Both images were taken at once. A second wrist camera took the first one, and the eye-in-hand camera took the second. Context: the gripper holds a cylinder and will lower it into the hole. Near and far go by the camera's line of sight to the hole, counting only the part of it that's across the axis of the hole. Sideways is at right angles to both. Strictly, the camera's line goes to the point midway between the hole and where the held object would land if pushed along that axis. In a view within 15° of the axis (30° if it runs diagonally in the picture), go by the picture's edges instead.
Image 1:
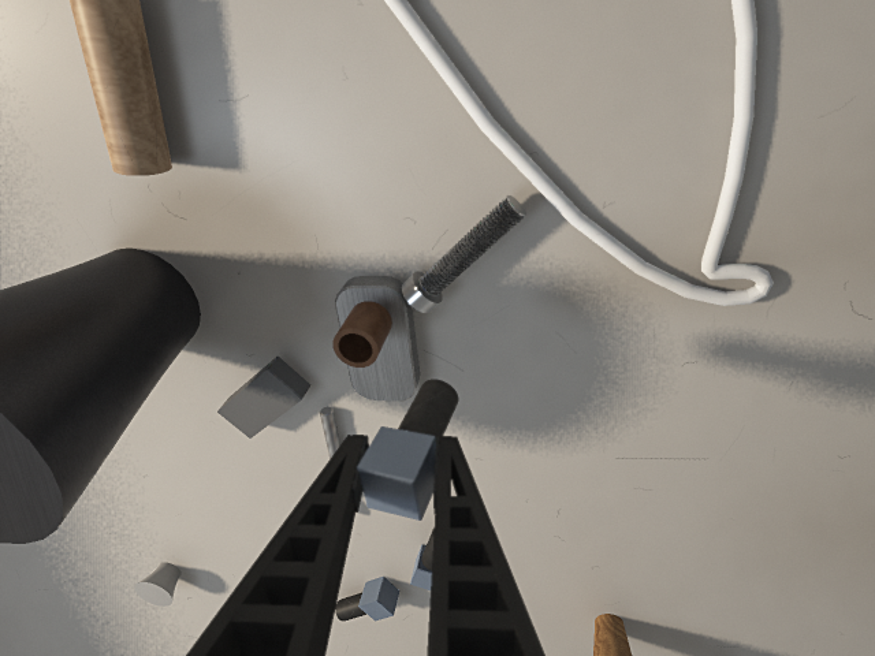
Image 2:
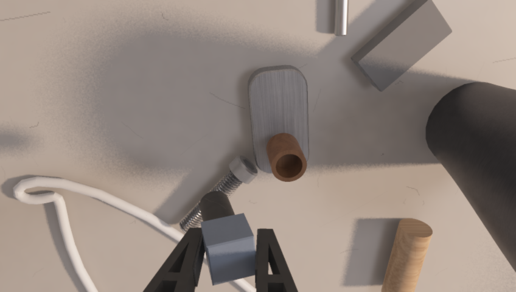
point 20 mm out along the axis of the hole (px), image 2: x=296, y=187
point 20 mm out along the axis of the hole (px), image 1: x=337, y=380
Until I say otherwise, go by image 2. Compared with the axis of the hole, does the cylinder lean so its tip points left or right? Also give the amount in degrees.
10° left
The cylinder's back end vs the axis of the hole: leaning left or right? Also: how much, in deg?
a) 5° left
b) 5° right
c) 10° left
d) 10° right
d
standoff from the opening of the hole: 24.4 mm
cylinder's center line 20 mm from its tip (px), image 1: x=418, y=436
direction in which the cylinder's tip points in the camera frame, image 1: [0.33, -0.55, 0.77]
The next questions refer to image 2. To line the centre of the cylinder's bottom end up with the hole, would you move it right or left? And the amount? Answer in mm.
36.7 mm right
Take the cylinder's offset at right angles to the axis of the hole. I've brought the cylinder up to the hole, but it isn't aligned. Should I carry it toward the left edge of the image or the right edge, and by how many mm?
The right edge, 36.7 mm
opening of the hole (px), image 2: x=289, y=166
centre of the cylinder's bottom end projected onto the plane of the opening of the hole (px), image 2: x=214, y=175
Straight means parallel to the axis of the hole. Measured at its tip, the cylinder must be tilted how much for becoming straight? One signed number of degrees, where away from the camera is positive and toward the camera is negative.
-3°
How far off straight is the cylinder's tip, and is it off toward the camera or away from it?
3°, away from the camera
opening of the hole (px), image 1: x=355, y=348
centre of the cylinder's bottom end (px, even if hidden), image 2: x=213, y=203
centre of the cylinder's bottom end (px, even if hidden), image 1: x=440, y=392
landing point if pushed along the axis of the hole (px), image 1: x=452, y=350
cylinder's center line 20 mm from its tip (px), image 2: x=222, y=227
